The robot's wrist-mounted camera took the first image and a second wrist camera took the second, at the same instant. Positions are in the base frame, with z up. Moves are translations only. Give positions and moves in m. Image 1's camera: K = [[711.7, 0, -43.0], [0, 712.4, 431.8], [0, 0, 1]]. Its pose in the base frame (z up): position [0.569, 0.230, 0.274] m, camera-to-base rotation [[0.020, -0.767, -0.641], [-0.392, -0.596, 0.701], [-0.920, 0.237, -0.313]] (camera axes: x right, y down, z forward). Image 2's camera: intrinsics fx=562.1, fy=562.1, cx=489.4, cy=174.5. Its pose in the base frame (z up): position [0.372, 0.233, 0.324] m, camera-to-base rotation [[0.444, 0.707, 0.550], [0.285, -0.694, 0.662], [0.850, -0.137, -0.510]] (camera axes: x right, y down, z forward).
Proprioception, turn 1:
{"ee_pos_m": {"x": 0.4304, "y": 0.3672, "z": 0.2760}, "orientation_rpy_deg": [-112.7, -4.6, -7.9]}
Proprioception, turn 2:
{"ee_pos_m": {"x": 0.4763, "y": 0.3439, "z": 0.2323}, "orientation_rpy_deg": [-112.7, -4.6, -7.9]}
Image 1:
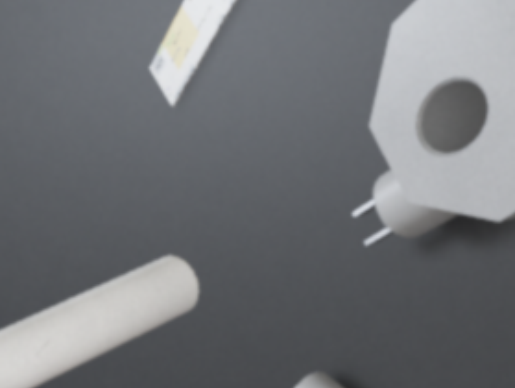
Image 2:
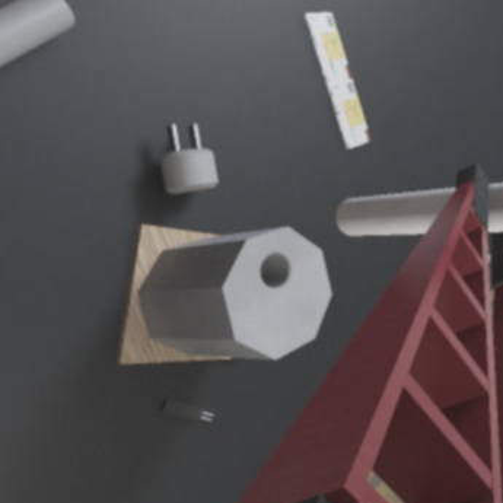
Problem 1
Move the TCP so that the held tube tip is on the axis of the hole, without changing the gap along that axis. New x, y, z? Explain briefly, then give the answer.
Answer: Now at {"x": 0.4763, "y": 0.3439, "z": 0.2323}
Move by {"x": 0.0317, "y": 0.0020, "z": 0.0000}
x: 0.4763 + 0.0317 = 0.5080
y: 0.3439 + 0.0020 = 0.3459
z: 0.2323 + 0.0000 = 0.2323
Answer: {"x": 0.5080, "y": 0.3459, "z": 0.2323}
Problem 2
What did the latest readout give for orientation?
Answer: [-112.7, -4.6, -7.9]
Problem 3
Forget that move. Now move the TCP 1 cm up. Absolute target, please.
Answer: {"x": 0.4763, "y": 0.3439, "z": 0.2423}
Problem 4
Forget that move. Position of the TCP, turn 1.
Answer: {"x": 0.4304, "y": 0.3672, "z": 0.2760}
